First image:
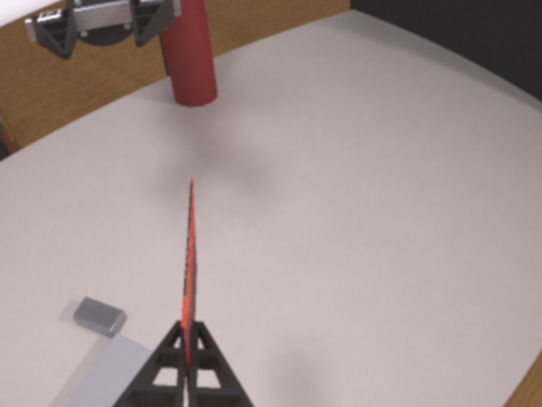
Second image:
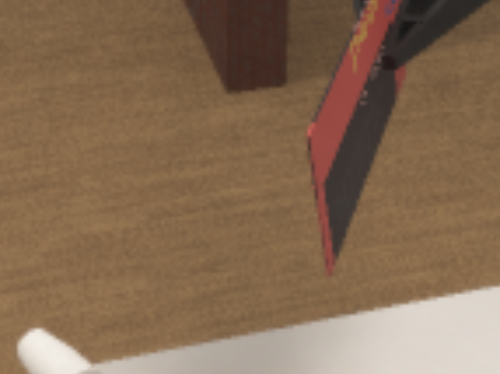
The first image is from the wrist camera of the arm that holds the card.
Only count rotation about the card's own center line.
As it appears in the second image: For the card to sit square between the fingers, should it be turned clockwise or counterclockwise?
counterclockwise
